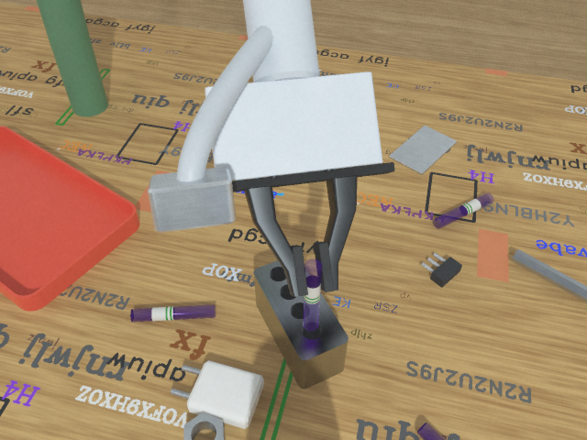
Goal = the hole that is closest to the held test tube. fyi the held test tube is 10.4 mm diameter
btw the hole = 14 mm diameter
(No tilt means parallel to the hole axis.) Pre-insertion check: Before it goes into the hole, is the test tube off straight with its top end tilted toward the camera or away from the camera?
Its top end is tilted 2.4° away from the camera.
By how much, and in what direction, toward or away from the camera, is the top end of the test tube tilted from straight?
2.4° away from the camera
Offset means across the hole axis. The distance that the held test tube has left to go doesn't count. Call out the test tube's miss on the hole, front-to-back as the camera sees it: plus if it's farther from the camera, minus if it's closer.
+3 mm
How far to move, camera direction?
3 mm toward the camera.
